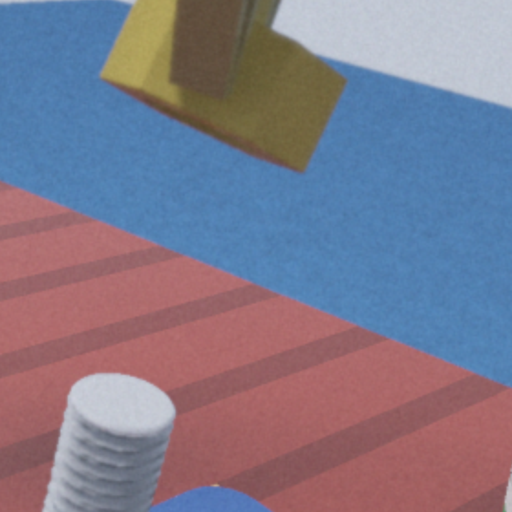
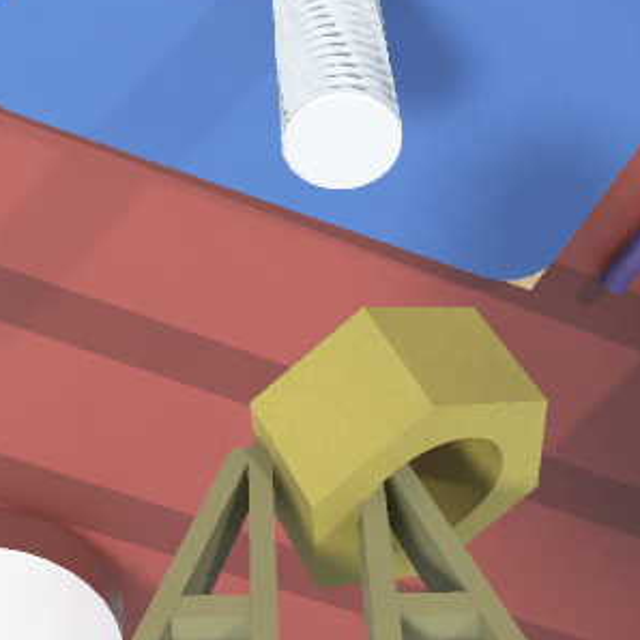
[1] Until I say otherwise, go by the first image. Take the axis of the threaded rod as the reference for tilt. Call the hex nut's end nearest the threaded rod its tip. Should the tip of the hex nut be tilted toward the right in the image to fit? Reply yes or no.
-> yes

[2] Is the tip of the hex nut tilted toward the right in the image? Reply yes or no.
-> no

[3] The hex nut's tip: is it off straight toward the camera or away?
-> Toward, by 23°.

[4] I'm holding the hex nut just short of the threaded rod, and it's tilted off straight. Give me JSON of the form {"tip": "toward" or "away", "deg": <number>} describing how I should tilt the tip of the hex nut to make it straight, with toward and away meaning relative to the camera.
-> {"tip": "away", "deg": 23}

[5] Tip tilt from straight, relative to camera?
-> 23° toward the camera.

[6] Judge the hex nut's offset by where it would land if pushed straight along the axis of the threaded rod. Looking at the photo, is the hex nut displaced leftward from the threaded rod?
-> No

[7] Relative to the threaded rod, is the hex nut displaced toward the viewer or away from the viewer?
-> Toward the viewer
